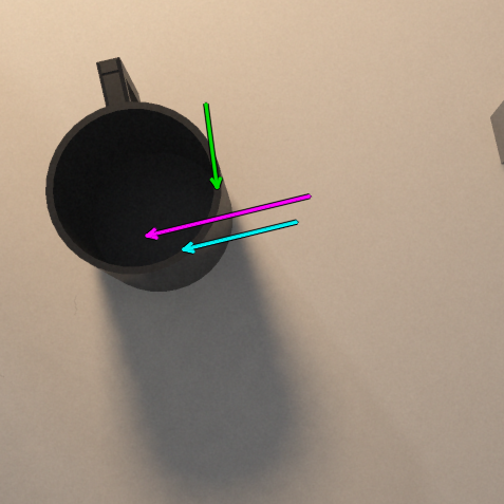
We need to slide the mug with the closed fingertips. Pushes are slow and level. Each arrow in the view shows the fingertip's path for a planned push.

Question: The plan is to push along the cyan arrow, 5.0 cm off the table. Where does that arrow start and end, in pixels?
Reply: From [296, 222] to [184, 249]

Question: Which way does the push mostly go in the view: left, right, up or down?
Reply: left

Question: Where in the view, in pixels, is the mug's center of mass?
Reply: [147, 196]

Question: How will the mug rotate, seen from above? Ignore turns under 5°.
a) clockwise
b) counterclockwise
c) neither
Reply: a
